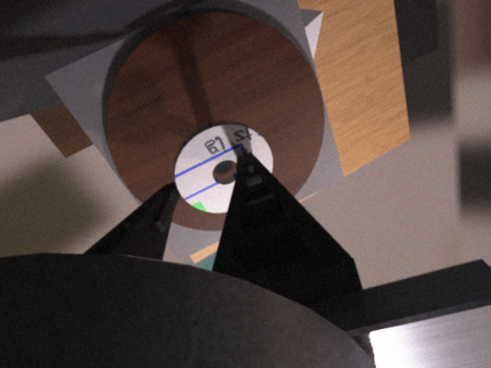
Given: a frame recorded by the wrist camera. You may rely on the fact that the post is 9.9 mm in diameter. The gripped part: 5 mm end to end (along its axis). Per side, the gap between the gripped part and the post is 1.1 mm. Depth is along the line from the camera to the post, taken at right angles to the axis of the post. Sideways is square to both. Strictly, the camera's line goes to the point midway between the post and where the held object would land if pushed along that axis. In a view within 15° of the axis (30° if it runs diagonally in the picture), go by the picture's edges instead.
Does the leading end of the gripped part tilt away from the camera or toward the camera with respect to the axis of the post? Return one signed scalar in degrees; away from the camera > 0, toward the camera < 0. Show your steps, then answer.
If it were straight, the gripped part would be seen about 21° from end-on
It's seen about 32° from end-on
Its back end leans 32 - 21 = 11° away from the camera, so its leading end points toward the camera
=> -11
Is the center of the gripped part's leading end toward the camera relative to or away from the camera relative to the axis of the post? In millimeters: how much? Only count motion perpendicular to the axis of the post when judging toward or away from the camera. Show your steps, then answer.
Leading end at (223, 167), post at (221, 164)
Gap along the axis ≈ 3.9 mm
Pushed straight on, it lands at (222, 164)
Its miss has a component of 0.6 px away from the camera
Scale that way ≈ 2.04 px/mm
Offset = 0.6 / 2.04 = 0.3 mm
=> away, 0.3 mm
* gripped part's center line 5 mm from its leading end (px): (226, 172)
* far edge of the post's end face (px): (225, 173)
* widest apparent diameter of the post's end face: 22 px
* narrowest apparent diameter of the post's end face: 20 px
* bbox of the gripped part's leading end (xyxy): [174, 120, 268, 206]
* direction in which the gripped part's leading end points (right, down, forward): [-0.30, -0.52, 0.80]
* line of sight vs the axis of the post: 21°
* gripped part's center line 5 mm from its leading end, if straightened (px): (225, 171)
